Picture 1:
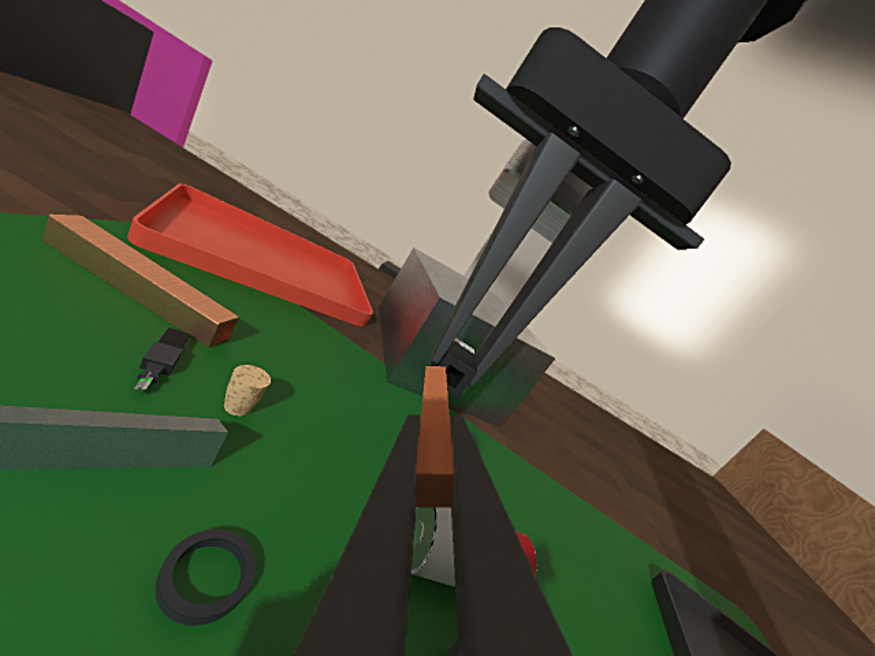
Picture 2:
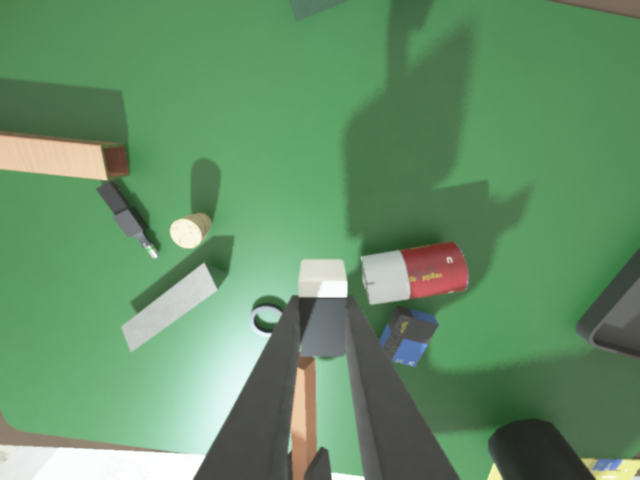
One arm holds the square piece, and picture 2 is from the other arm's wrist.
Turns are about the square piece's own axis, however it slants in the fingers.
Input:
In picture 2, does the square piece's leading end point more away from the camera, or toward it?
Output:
Toward

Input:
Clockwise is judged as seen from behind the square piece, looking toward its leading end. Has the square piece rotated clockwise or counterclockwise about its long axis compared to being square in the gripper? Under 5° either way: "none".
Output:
none
